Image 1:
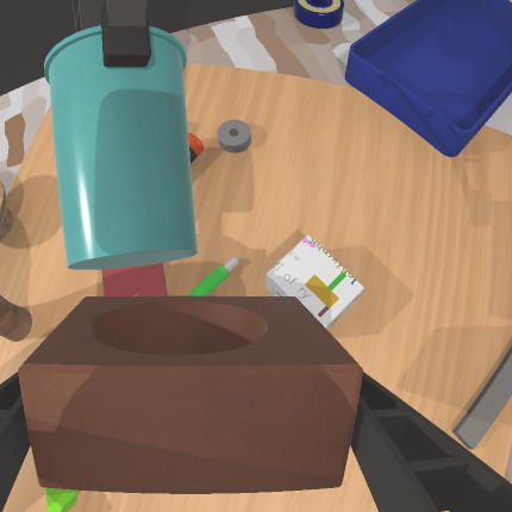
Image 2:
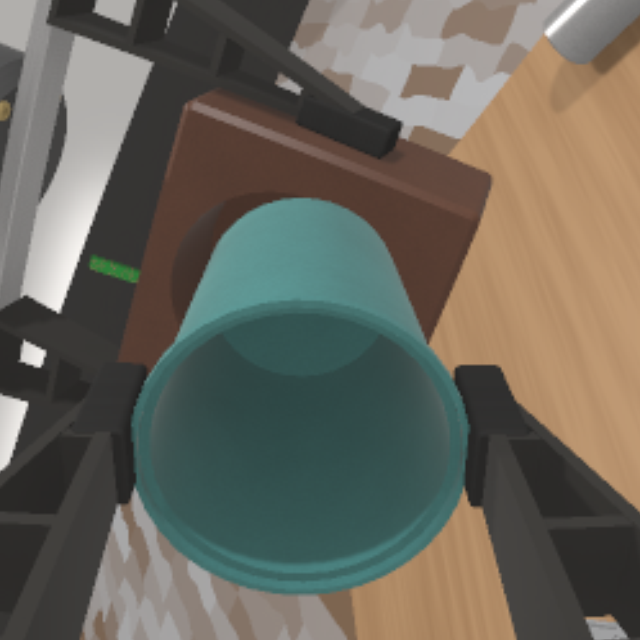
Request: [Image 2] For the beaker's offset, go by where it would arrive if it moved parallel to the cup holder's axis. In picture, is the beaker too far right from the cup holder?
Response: Yes
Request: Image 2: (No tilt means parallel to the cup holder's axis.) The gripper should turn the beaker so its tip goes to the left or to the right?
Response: So the tip goes to the right.
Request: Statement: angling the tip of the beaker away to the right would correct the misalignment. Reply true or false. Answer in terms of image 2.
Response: true
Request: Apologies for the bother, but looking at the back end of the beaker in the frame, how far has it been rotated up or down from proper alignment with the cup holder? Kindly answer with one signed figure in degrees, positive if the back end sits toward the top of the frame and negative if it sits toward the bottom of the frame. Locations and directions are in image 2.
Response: +2°
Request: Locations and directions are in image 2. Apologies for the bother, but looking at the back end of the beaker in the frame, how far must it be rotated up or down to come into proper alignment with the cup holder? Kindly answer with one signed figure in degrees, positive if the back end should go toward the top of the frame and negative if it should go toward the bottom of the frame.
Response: -2°
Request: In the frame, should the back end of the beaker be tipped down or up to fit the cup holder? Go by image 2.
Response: down
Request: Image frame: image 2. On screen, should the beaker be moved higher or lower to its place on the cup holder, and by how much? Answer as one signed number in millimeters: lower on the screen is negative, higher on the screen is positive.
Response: -10.6 mm
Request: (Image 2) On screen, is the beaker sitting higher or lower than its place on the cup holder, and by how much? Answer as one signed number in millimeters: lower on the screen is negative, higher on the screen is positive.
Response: +10.6 mm
